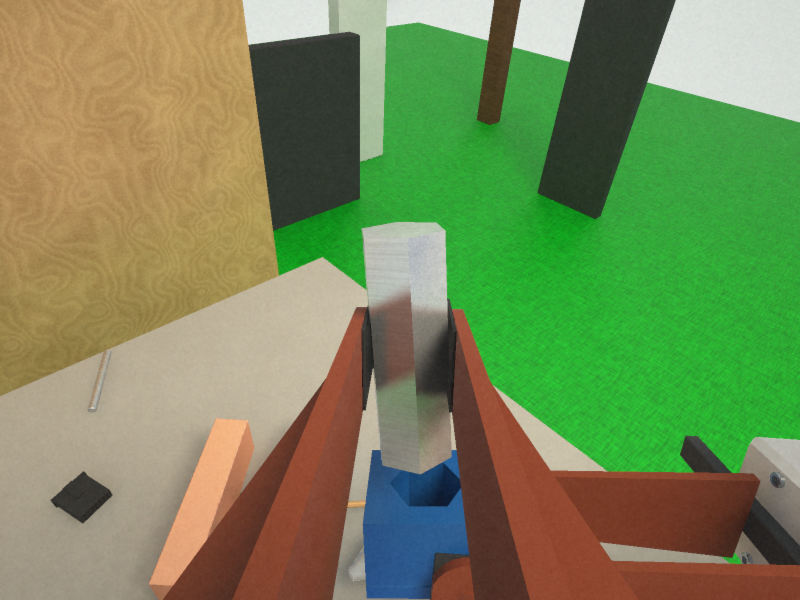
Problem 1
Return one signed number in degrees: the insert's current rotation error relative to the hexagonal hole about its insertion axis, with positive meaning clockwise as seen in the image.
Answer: 22
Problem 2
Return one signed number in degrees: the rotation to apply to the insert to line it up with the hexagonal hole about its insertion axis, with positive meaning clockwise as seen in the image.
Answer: -22
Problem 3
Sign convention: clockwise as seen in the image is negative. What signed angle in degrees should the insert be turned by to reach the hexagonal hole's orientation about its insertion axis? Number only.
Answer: 22
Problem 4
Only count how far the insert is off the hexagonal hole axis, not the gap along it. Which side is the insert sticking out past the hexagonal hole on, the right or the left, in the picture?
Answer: left
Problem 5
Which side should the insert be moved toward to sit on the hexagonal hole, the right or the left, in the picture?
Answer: right
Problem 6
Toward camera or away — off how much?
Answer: 4 mm toward the camera.
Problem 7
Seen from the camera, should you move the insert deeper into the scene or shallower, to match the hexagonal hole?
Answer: Deeper
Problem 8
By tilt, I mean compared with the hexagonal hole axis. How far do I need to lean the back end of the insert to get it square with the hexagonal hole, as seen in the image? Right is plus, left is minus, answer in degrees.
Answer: 2°
